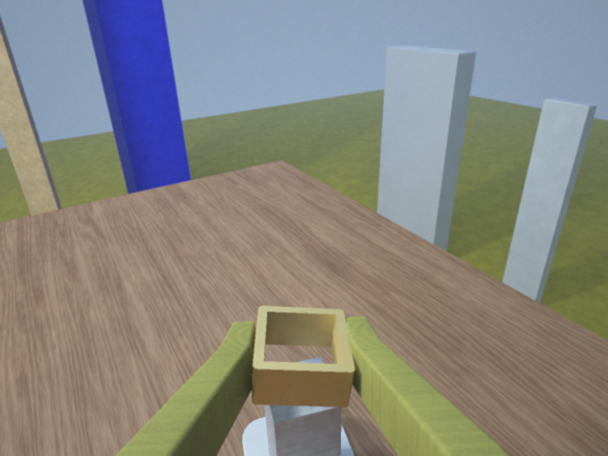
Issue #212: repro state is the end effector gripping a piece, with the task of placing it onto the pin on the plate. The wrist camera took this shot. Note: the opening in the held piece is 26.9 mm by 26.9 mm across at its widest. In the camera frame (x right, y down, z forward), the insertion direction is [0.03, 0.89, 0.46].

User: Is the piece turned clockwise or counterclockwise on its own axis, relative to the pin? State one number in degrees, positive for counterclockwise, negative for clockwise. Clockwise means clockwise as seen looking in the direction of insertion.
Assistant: -14

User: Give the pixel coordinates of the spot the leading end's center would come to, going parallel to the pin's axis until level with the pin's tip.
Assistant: (299, 386)

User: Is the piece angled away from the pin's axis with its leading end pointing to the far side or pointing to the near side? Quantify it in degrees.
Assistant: 2 deg to the near side

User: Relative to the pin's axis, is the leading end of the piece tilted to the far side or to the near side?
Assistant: near side

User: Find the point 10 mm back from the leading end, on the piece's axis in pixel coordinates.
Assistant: (301, 349)

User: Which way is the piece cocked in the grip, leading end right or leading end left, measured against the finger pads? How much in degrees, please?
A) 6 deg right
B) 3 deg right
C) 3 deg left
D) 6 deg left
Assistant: D

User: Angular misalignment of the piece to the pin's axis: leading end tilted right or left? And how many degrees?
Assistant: 6 deg left

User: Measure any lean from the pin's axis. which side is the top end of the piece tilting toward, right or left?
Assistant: right

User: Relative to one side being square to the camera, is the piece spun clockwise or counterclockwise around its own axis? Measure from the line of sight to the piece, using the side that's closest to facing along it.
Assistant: counterclockwise

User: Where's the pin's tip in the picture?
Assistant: (299, 387)

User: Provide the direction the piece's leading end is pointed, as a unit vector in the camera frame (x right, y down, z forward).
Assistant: [-0.07, 0.90, 0.43]

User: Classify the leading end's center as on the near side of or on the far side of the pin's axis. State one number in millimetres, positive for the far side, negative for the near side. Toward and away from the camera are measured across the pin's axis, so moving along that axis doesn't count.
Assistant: +0.4

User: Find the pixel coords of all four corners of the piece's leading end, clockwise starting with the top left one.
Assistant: (257, 338), (338, 341), (349, 408), (251, 405)

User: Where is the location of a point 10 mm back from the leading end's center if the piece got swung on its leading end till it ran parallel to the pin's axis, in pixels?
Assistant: (298, 350)

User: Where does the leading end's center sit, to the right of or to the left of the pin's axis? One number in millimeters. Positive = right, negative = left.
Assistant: +0.3

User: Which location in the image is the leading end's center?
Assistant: (299, 370)

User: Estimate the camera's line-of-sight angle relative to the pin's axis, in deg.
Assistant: 42
